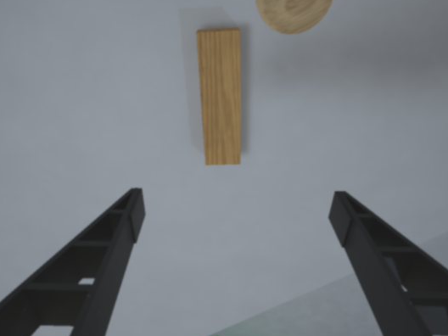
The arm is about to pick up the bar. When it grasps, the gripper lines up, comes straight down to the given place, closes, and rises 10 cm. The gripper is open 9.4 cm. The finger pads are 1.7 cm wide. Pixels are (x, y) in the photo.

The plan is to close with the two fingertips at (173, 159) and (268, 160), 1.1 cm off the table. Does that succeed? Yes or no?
Yes
